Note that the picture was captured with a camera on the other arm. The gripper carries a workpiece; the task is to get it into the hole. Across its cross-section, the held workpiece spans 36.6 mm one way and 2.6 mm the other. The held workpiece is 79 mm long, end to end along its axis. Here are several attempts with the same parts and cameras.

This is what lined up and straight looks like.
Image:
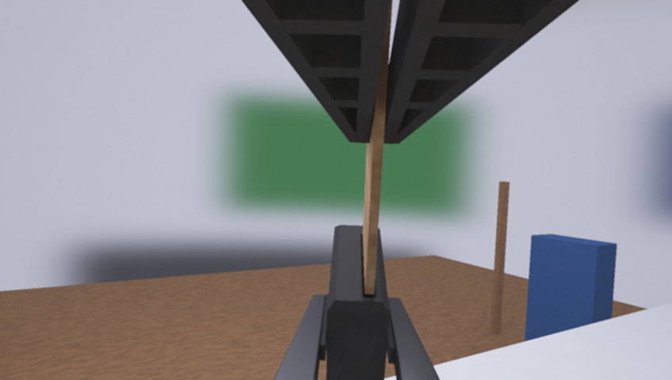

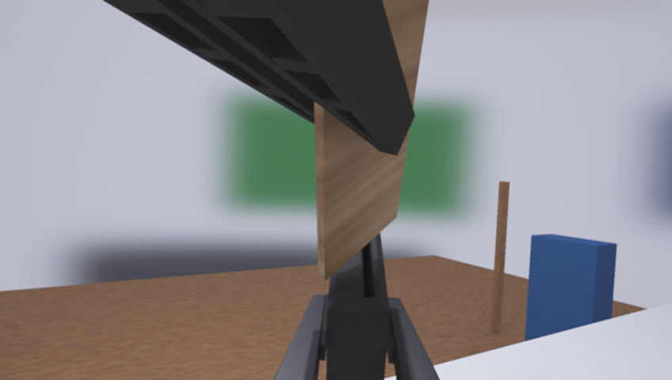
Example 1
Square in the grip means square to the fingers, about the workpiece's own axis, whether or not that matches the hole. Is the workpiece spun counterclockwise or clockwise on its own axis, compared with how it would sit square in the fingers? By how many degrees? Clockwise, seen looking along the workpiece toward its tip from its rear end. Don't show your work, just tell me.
Clockwise, 2 deg
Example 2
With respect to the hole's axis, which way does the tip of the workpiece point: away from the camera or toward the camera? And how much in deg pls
Away, 19 deg
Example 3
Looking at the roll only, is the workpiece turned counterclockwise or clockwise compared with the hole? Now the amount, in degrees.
Clockwise, 39 deg
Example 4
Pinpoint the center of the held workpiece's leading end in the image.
(360, 245)

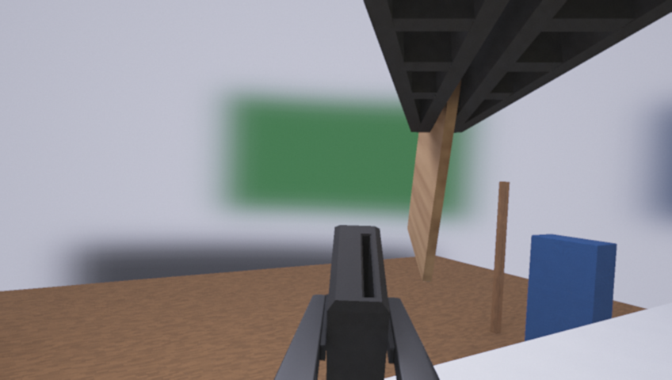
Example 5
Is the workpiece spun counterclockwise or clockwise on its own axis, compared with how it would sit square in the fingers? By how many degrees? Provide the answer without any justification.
0 deg
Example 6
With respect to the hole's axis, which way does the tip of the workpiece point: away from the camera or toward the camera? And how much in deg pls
Toward, 4 deg
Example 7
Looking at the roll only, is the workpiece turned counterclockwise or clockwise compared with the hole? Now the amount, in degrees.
0 deg
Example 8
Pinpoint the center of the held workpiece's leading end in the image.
(417, 252)

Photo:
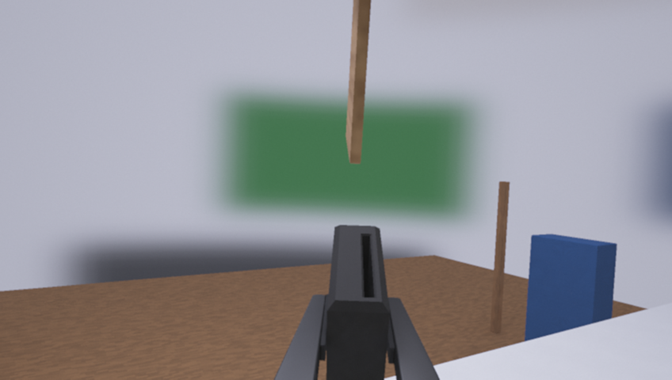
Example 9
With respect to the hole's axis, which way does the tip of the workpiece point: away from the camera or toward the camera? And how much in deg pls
Toward, 6 deg
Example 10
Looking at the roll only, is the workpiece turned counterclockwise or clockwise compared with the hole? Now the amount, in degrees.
Counterclockwise, 2 deg
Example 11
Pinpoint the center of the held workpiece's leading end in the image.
(352, 148)

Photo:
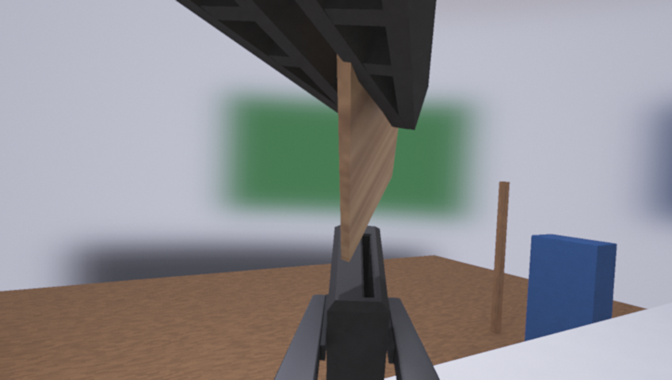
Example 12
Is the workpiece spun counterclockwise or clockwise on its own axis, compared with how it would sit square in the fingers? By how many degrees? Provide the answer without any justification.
Counterclockwise, 2 deg
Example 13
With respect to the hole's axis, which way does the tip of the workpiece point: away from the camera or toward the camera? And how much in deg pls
Away, 29 deg
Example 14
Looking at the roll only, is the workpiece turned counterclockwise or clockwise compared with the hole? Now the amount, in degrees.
Clockwise, 23 deg
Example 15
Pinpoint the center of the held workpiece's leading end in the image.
(368, 214)

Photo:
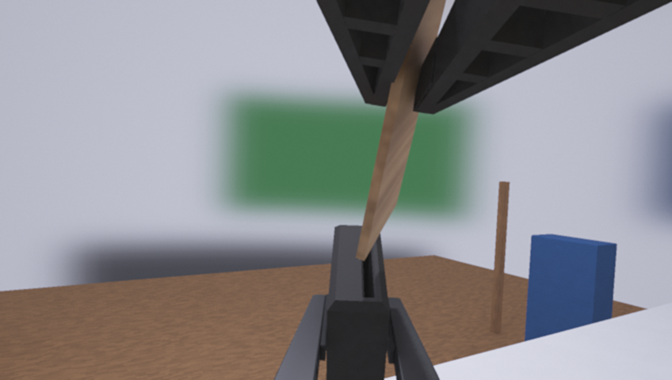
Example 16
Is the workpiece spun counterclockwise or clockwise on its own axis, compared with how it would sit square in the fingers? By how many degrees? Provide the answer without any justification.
Clockwise, 17 deg
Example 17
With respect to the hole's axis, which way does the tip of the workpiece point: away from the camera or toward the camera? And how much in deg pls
Away, 5 deg
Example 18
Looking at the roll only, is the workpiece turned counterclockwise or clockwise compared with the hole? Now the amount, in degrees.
Clockwise, 19 deg
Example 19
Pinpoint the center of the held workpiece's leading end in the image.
(378, 228)

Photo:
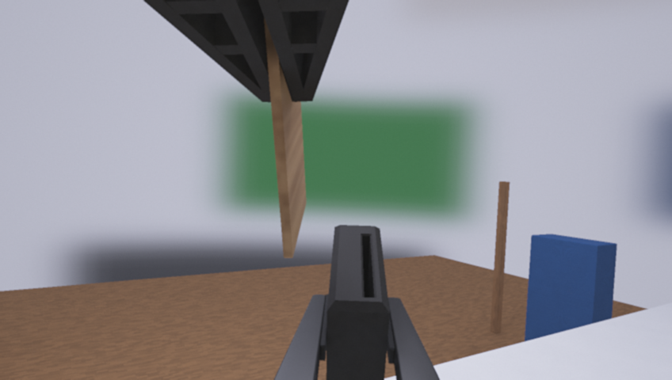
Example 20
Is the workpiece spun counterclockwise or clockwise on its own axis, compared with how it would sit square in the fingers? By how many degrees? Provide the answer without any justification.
0 deg
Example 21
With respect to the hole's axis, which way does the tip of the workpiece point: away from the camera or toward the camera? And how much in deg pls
0 deg
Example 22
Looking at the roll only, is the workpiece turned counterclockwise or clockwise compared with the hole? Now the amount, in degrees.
0 deg
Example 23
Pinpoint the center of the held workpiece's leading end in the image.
(296, 227)

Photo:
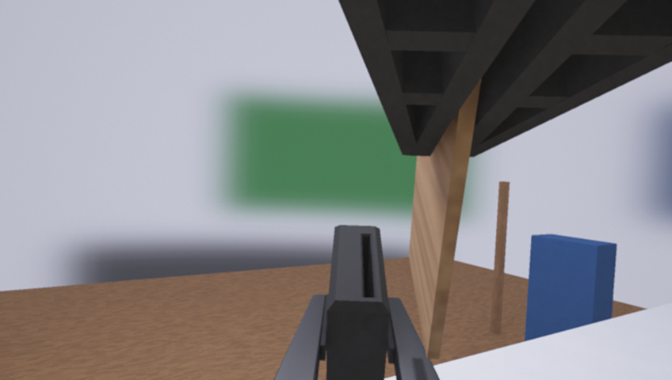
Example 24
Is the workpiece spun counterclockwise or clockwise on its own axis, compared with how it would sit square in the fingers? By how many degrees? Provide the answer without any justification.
0 deg
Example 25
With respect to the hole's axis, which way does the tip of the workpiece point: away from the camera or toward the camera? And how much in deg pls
Away, 6 deg
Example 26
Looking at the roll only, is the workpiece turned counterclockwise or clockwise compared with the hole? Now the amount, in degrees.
0 deg
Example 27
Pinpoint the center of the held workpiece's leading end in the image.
(421, 299)
